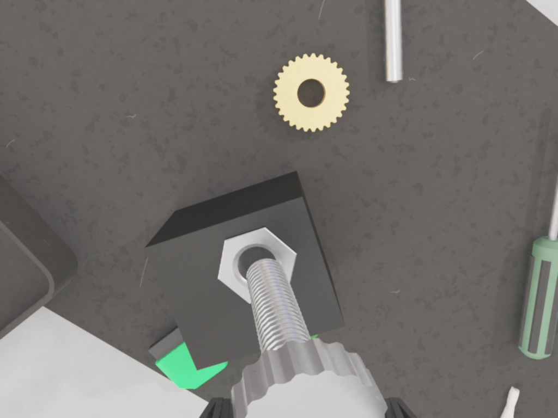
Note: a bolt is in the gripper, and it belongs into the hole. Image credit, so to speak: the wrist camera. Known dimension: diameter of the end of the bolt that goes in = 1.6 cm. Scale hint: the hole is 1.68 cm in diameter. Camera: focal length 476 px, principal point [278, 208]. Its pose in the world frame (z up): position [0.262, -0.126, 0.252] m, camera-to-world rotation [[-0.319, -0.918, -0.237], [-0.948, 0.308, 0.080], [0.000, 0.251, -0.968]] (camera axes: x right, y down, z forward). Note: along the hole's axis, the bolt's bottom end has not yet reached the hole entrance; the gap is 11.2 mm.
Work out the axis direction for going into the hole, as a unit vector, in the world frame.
[0.00, 0.00, -1.00]

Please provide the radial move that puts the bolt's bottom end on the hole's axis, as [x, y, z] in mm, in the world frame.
[0.5, 3.9, 0.0]

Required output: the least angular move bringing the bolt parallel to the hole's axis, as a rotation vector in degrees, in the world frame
[-7, 8, 0]

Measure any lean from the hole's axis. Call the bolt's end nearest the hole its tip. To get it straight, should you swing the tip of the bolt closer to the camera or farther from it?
farther

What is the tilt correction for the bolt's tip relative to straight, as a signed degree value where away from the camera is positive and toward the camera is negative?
+4.8°

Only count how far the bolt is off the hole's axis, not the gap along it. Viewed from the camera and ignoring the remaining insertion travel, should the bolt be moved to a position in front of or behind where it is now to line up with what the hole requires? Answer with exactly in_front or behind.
behind

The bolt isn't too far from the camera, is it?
No, it isn't.

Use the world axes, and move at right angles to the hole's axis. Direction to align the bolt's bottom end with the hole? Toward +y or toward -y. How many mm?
3.9 mm +y

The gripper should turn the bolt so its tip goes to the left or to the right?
So the tip goes to the right.

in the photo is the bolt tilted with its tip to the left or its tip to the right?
left
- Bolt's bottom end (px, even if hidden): [265, 275]
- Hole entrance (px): [257, 266]
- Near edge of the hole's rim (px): [258, 248]
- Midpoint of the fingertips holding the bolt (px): [305, 404]
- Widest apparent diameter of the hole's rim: 40 px
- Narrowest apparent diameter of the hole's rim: 37 px
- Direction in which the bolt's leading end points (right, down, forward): [-0.16, -0.34, 0.93]
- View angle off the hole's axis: 21.6°
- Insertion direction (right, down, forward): [0.00, -0.25, 0.97]
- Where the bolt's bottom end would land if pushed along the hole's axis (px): [266, 265]
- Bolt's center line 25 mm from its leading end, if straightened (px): [263, 303]
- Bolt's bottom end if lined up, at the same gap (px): [255, 277]
